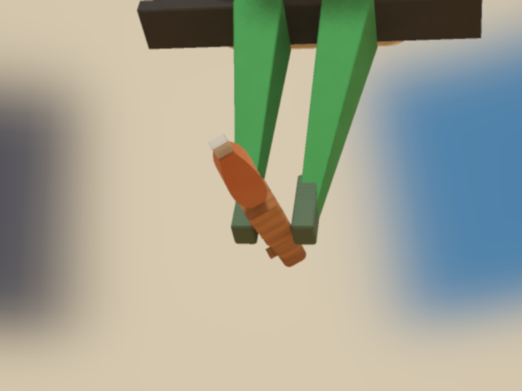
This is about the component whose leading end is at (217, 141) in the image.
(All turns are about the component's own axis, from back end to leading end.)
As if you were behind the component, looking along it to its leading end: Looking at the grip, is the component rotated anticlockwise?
No
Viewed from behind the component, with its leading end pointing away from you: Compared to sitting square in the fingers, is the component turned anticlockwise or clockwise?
Clockwise
